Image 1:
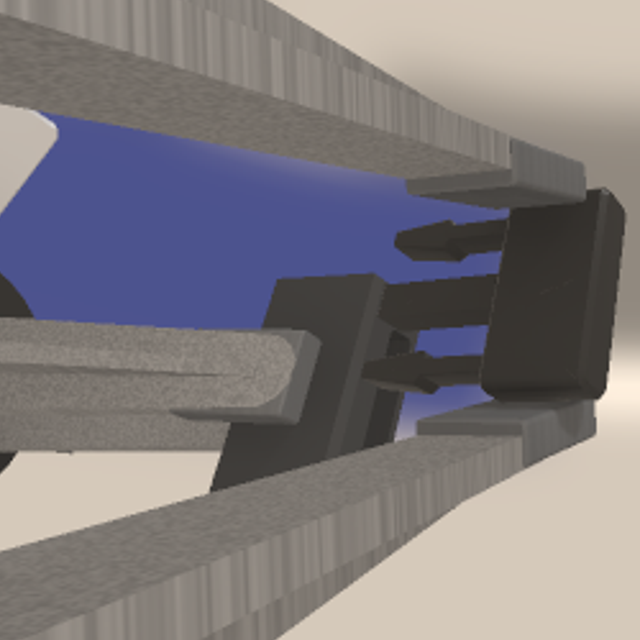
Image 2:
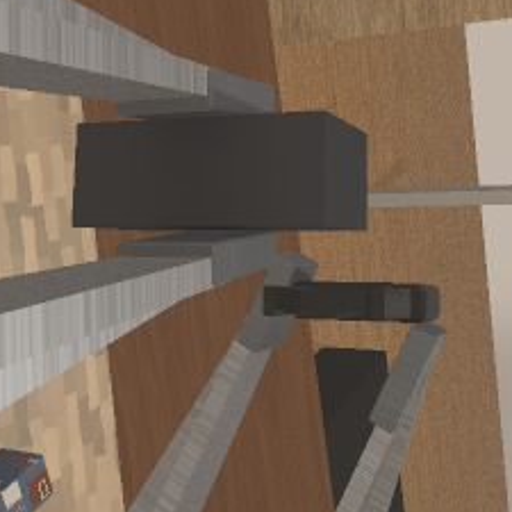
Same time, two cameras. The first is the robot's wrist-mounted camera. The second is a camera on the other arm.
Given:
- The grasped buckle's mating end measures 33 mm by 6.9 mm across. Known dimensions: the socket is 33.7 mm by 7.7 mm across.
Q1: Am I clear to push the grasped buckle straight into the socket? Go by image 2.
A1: No. Swing the grasped buckle's tail end 3.0 degrees up in the image, pivoting on its leading end. Move the grasped buckle 27.2 mm up in the image and 11.3 mm away from the camera. Then slide it straight in.
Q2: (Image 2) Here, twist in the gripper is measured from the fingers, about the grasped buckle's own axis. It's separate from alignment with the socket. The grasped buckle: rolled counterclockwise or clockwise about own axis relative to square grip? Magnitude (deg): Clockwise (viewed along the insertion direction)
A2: Clockwise, 25.4 degrees
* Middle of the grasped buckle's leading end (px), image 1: [391, 308]
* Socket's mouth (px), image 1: [384, 406]
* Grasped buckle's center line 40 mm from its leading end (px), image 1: [583, 291]
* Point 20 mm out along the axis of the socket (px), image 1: [465, 406]
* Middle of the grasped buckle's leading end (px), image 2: [322, 302]
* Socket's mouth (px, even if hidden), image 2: [250, 175]
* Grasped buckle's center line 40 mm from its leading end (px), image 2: [371, 300]
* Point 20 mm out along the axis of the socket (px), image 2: [286, 183]
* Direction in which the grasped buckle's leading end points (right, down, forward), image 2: [-0.33, -0.18, -0.93]
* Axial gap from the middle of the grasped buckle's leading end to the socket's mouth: 17.6 mm
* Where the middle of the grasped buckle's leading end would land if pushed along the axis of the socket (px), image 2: [293, 307]
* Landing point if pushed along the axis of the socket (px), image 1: [313, 312]
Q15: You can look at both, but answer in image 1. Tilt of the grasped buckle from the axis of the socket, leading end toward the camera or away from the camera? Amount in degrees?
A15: Away, 2.5 degrees
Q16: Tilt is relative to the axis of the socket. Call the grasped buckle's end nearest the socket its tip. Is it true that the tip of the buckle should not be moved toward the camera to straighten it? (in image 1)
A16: No
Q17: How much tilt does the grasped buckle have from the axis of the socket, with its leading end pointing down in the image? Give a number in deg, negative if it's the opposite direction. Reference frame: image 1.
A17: +1.9
